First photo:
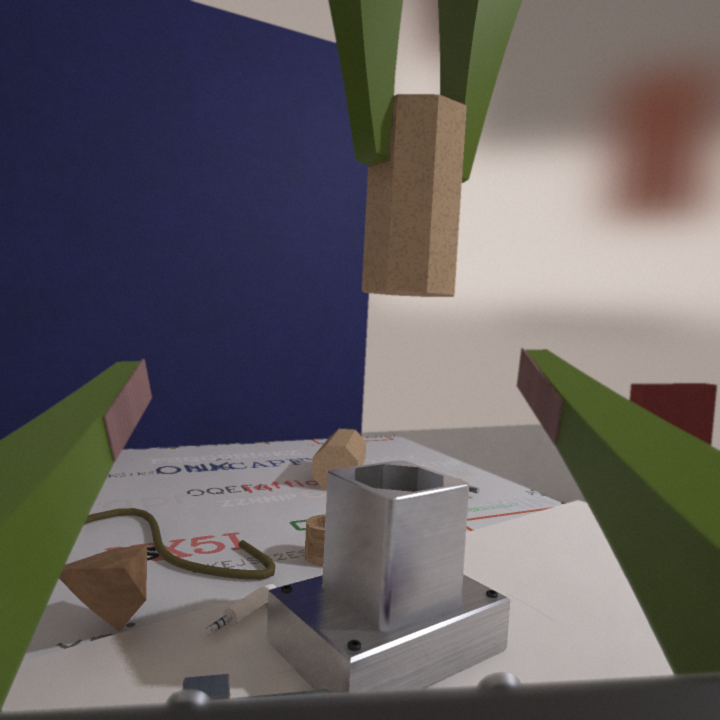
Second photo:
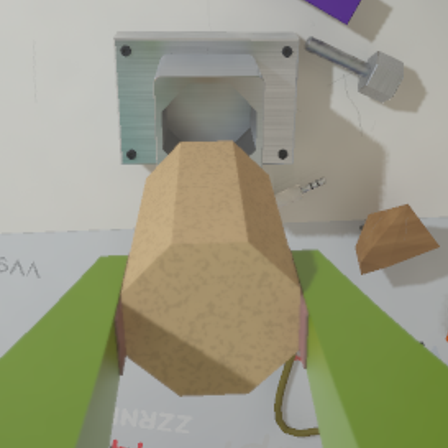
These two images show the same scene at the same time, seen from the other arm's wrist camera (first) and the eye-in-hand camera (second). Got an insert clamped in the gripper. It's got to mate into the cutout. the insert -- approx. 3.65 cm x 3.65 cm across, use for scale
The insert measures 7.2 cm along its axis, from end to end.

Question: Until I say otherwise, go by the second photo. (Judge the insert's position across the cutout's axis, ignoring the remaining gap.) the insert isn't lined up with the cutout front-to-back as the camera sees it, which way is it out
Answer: back, away from the camera
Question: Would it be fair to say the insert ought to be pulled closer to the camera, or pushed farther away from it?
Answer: pulled
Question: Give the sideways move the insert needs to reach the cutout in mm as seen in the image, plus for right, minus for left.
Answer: +1 mm
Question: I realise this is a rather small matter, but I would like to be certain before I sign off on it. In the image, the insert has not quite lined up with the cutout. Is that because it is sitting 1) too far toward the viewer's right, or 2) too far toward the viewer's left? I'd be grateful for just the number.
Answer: 2
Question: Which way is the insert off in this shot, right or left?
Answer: It's off to the left.
